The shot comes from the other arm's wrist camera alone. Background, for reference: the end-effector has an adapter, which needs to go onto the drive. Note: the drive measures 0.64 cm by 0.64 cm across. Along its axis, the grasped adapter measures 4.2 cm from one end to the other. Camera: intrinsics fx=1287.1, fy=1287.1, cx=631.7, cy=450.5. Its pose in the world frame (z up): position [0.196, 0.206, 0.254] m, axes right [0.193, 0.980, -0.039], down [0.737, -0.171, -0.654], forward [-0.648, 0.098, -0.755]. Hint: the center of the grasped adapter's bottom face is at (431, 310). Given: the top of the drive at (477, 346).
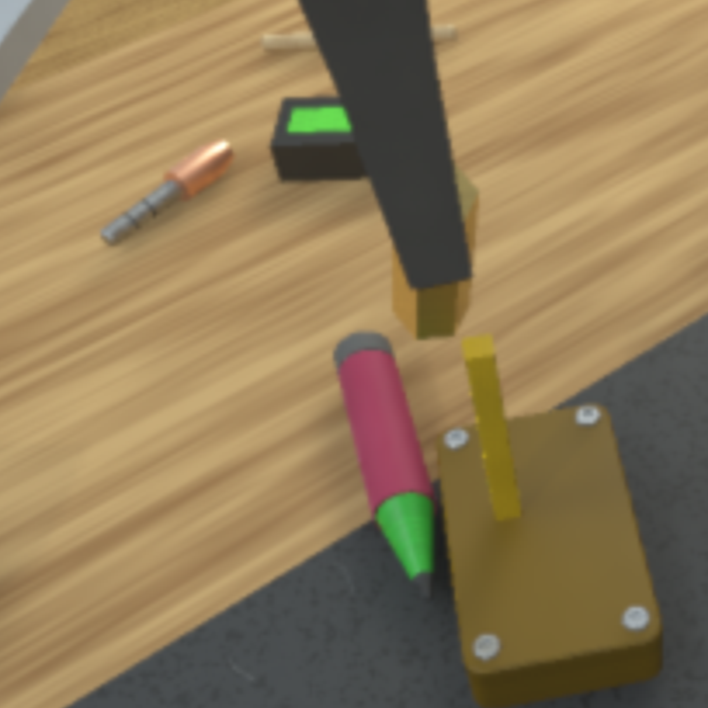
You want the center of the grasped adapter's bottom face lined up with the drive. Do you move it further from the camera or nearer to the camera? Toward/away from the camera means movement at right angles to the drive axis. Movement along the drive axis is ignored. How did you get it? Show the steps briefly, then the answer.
Lower end at (431, 310), drive at (477, 346)
Gap along the axis ≈ 5.0 mm
Pushed straight on, it lands at (435, 327)
Its miss has a component of 26.2 px further from the camera
Scale that way ≈ 3.33 px/mm
Offset = 26.2 / 3.33 = 7.9 mm
Answer: nearer
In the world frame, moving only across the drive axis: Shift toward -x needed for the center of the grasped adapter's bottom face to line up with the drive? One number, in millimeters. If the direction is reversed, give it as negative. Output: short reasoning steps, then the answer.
Move to the right ≈ 7.9 mm, along [-0.03, 1.00, 0.00]
Move further from the camera ≈ -7.9 mm, along [-1.00, -0.03, 0.00]
x: 7.9 × -0.03 + -7.9 × -1.0 = 7.7 mm
Answer: -7.7
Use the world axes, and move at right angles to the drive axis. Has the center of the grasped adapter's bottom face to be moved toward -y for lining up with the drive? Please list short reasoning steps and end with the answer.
Move to the right ≈ 7.9 mm, along [-0.03, 1.00, 0.00]
Move further from the camera ≈ -7.9 mm, along [-1.00, -0.03, 0.00]
y: 7.9 × 1.0 + -7.9 × -0.03 = 8.1 mm
Answer: no
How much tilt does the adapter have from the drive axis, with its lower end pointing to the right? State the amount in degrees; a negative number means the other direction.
-7
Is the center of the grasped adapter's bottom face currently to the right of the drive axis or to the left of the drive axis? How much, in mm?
left, 7.9 mm
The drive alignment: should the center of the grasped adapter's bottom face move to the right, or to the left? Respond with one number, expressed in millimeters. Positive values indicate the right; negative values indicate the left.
7.9
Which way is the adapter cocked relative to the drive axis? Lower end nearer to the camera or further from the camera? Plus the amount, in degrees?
further, 20 degrees
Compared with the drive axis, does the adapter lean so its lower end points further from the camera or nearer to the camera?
further
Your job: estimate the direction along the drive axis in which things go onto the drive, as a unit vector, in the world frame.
[0.00, 0.00, -1.00]
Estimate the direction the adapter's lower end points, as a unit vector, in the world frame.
[-0.34, -0.13, -0.93]
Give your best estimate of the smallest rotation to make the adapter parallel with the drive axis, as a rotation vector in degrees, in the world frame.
[8, -20, 0]
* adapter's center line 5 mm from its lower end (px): (431, 298)
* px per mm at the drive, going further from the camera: 3.4
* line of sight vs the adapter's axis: 29 degrees
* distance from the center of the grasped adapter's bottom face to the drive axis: 11.1 mm
